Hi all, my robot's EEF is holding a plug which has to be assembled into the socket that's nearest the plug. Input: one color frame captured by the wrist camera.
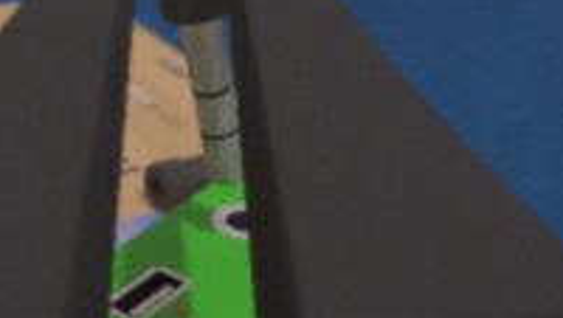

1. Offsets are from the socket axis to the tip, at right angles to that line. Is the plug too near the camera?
Yes
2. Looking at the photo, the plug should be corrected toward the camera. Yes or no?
No
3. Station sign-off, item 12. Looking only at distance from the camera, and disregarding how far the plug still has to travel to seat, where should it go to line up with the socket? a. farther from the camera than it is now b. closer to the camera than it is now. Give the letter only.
a
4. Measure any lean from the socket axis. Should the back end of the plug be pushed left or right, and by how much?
Right, 13°
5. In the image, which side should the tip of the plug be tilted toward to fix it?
Left
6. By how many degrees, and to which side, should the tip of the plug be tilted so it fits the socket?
13° to the left
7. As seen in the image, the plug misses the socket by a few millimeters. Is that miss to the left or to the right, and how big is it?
To the left, 3 mm
